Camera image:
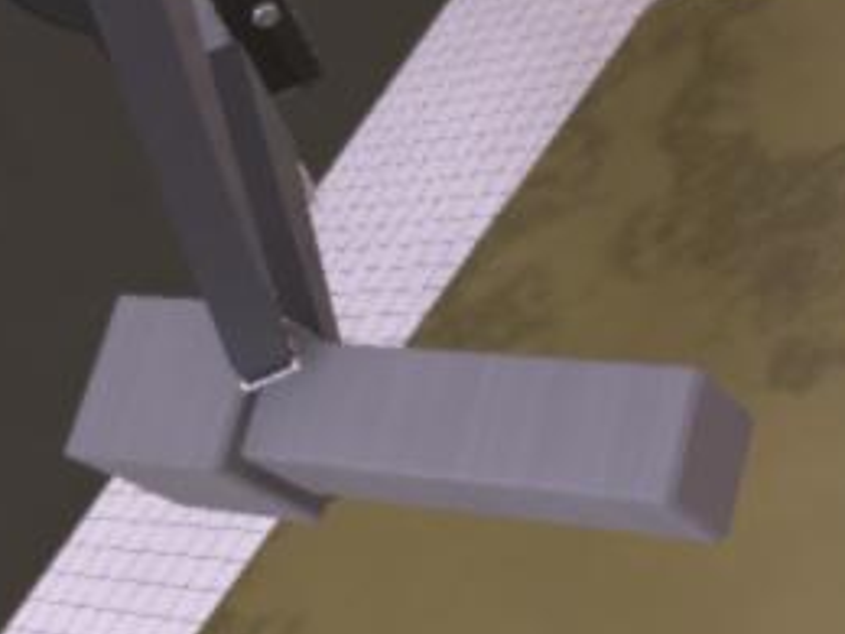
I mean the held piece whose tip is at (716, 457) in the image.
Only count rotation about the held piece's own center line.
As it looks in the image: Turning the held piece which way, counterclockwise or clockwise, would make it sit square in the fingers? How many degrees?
15° clockwise

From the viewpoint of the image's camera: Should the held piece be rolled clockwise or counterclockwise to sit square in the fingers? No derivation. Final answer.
clockwise

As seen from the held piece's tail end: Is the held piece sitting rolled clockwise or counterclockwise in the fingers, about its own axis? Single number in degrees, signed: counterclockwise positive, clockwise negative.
-15
